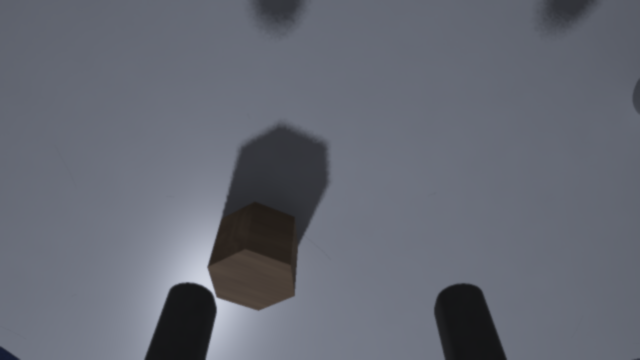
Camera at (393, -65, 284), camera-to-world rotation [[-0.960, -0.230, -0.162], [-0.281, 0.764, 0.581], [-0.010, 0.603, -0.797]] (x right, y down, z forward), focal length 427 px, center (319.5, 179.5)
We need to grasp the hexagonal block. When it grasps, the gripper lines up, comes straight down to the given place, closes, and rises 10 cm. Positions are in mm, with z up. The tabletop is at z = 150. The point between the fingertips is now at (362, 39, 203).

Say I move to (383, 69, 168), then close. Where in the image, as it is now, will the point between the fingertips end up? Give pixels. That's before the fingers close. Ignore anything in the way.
(255, 264)

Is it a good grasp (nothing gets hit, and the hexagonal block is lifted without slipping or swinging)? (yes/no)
yes

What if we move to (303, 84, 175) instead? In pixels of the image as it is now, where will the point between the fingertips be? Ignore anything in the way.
(424, 334)

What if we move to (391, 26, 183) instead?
(248, 207)

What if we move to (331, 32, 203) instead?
(429, 306)

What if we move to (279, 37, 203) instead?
(564, 343)
